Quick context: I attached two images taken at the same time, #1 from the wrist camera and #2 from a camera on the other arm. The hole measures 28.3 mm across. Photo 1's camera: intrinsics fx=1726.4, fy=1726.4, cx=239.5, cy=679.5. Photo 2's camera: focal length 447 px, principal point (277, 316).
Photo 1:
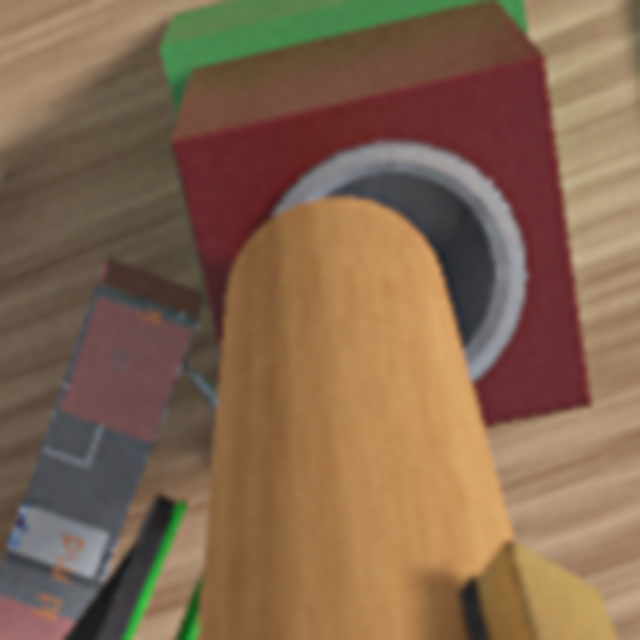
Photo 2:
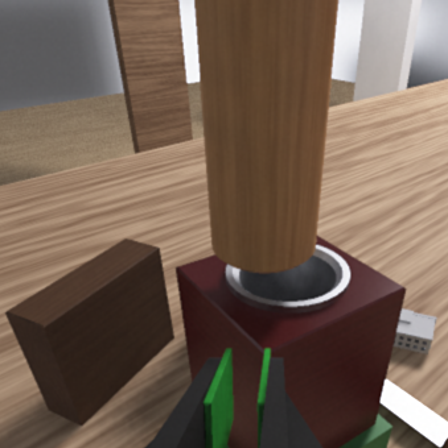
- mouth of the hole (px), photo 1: (389, 283)
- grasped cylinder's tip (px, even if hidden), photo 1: (334, 303)
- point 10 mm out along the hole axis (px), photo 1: (394, 304)
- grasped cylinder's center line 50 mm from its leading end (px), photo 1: (348, 452)
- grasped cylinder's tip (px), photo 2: (263, 247)
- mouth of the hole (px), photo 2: (287, 269)
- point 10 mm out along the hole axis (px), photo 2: (288, 238)
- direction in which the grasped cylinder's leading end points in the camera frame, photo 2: [-0.03, 0.78, 0.63]
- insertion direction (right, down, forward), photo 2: [-0.01, 0.79, 0.61]
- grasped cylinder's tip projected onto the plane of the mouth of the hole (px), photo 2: (264, 275)
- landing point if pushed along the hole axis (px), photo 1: (333, 284)
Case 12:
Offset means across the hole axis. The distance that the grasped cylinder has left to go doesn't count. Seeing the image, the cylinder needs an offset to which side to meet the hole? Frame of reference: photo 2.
The right
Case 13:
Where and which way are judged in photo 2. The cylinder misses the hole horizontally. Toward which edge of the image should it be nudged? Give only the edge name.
right
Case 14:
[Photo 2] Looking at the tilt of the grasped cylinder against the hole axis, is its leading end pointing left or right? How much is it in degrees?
left, 1°
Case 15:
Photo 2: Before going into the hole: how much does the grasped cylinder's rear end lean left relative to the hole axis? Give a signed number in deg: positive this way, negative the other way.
-1
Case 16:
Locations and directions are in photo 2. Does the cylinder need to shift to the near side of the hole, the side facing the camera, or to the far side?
far
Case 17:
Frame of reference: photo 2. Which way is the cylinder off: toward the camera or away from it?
Toward the camera, 3.2 mm.
